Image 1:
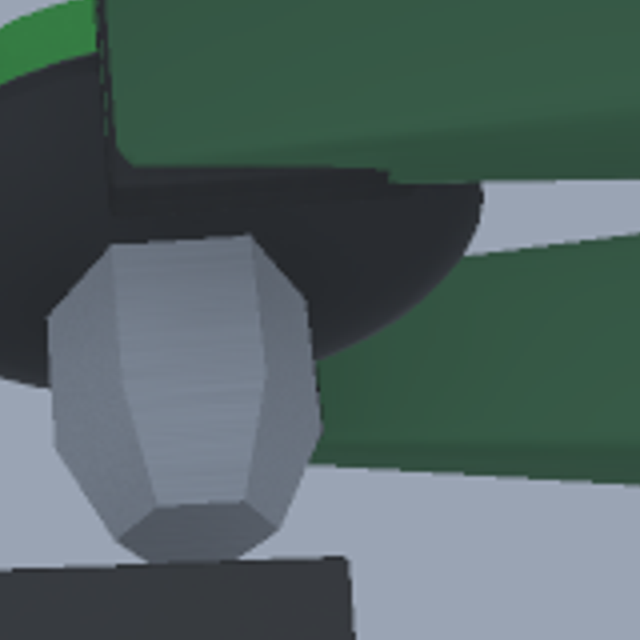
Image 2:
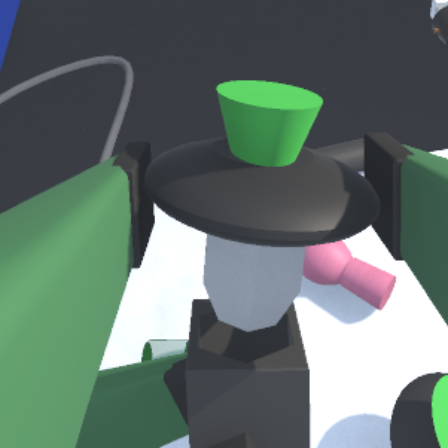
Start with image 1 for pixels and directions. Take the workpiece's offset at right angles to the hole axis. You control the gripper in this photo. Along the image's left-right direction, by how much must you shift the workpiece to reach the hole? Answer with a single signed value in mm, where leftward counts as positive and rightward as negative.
+4 mm
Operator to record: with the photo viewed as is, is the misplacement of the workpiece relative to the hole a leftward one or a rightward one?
Rightward
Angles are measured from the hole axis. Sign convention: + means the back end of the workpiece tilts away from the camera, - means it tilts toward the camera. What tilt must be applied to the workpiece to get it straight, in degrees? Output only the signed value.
-7
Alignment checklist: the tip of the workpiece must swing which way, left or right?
left
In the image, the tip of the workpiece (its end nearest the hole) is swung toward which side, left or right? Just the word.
right
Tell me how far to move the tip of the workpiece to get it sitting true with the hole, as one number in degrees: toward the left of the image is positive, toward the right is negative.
2°
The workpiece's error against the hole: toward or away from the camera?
Away
